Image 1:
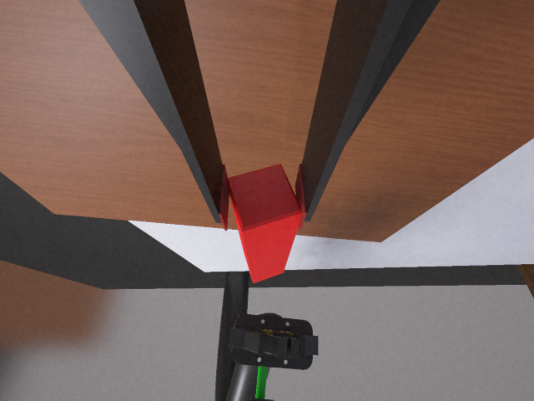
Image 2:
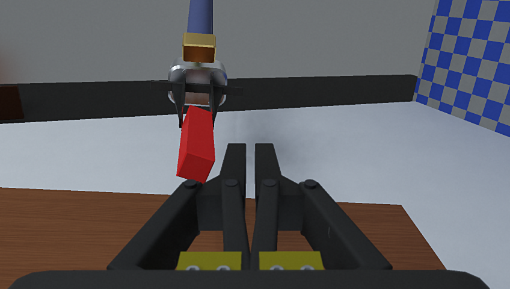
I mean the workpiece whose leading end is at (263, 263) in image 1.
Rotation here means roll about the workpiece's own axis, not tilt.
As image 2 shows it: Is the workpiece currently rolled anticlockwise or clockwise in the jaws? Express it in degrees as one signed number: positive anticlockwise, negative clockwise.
-18
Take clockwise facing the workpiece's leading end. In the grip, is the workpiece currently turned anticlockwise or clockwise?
clockwise
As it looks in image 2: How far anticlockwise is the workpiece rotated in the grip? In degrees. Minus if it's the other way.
-18
